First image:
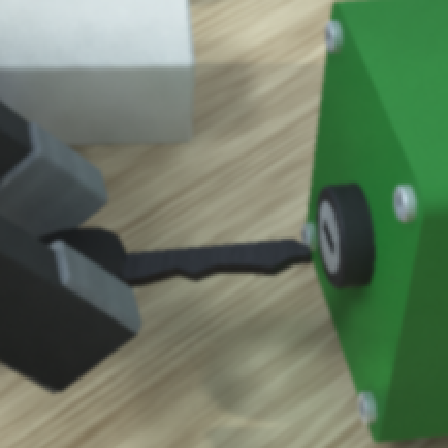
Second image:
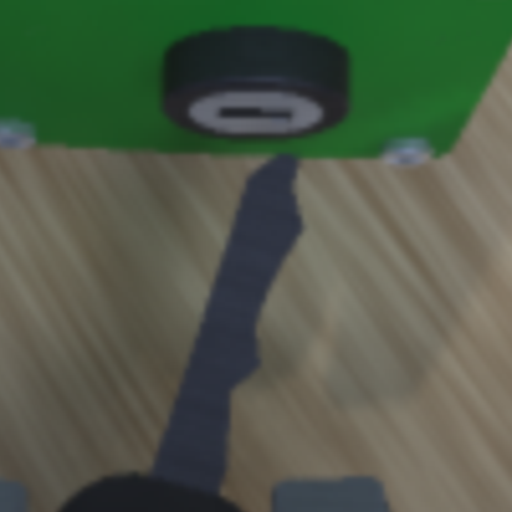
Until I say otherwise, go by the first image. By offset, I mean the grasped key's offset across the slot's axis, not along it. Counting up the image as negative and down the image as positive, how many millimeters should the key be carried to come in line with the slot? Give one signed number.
-2.7 mm

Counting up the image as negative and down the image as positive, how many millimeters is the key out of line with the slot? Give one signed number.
+2.7 mm

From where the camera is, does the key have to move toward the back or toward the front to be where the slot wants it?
back

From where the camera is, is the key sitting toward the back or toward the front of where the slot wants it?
front

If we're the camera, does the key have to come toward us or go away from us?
away from us

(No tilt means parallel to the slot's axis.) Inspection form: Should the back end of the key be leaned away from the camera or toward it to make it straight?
The back end should be leaned 21° toward the camera.

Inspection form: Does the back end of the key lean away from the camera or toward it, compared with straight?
The back end leans 21° away from the camera.
